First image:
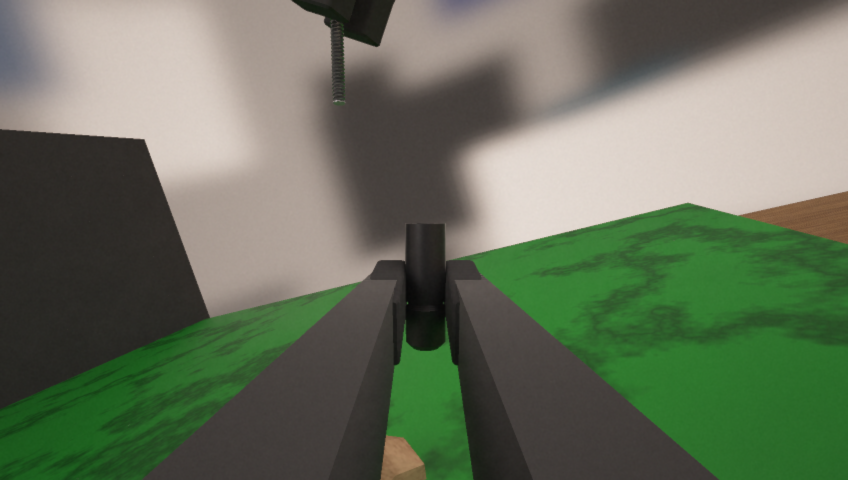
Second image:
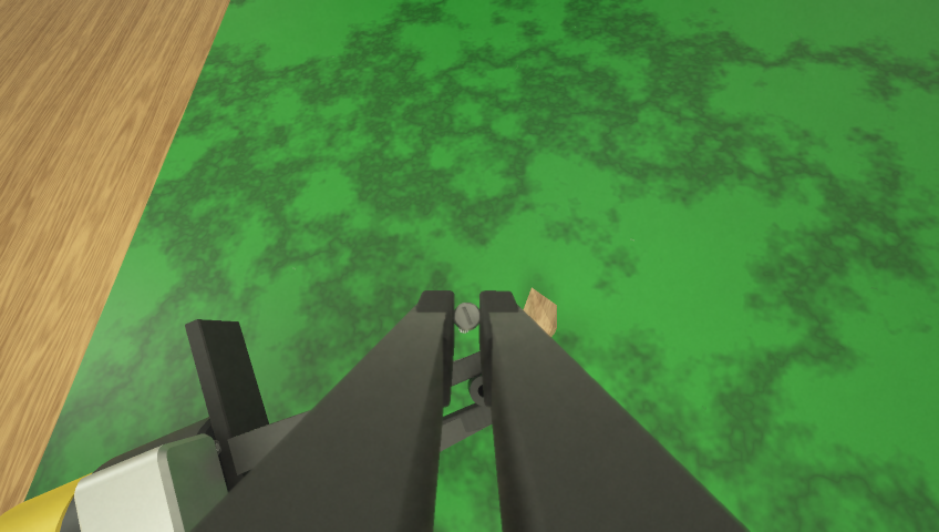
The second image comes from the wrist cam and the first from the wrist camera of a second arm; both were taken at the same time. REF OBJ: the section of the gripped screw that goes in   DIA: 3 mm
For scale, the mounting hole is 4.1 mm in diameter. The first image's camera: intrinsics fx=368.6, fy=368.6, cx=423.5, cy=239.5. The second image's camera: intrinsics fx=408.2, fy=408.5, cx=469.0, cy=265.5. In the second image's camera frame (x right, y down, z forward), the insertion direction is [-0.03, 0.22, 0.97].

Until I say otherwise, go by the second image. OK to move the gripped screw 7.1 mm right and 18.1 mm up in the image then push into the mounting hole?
Not yet. That move goes the wrong way. Shift the gripped screw 7.1 mm right and 18.1 mm down in the image. Then slide it straight in.
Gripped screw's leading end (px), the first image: [339, 103]
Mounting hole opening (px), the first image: [425, 223]
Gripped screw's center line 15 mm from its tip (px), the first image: [337, 35]
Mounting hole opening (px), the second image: [484, 390]
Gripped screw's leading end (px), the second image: [464, 327]
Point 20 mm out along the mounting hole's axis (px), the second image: [489, 396]
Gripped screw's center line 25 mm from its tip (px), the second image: [467, 316]
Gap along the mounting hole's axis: 27.1 mm
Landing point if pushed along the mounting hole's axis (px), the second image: [462, 334]
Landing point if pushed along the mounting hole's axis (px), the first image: [341, 223]
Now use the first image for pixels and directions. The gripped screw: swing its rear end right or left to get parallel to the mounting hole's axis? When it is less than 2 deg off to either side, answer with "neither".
neither
